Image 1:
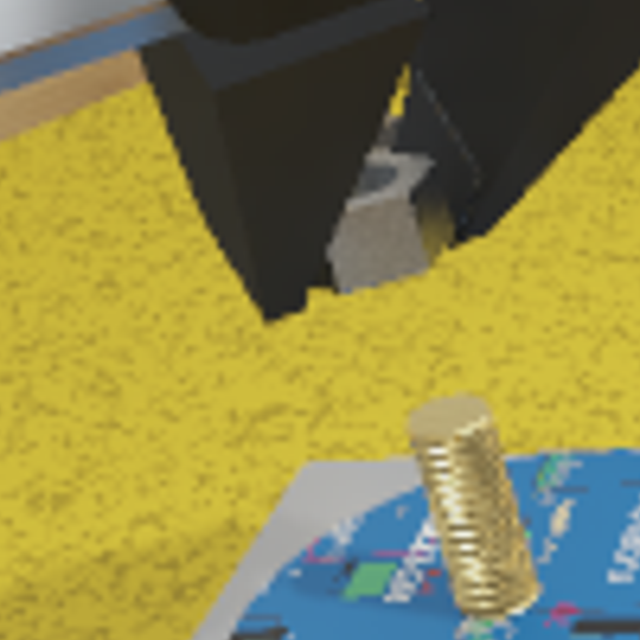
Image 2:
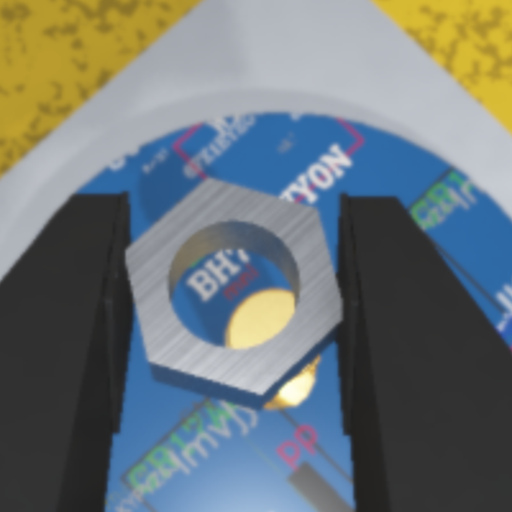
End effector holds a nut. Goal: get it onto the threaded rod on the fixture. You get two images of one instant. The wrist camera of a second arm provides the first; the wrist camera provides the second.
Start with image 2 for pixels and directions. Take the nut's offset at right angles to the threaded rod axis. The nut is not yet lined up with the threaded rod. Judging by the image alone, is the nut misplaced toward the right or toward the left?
Toward the left
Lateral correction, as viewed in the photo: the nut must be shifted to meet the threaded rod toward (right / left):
Right
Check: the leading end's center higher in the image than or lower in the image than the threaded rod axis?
lower
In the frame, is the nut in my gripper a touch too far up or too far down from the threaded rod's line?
down
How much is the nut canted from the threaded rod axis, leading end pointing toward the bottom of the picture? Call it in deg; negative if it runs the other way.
3
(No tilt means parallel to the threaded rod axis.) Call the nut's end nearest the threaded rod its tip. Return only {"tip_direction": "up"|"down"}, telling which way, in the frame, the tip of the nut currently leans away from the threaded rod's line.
{"tip_direction": "down"}
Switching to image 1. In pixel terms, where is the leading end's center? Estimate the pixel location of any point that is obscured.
[371, 260]
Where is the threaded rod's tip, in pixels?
[447, 415]
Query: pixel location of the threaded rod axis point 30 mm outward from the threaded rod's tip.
[389, 207]
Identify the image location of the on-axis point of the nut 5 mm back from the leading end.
[360, 222]
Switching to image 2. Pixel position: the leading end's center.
[233, 308]
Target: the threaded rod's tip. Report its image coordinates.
[275, 335]
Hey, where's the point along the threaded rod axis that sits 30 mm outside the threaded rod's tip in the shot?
[279, 287]
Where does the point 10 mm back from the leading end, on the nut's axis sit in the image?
[234, 284]
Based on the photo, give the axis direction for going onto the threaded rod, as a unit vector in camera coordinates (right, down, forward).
[0.02, 0.28, 0.96]
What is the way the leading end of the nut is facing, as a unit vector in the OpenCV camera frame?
[-0.01, 0.33, 0.94]
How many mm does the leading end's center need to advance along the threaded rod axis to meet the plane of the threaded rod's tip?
25.0 mm
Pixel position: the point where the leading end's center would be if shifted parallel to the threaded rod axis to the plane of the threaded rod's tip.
[236, 345]
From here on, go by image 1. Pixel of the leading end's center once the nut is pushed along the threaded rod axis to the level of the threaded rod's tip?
[421, 432]
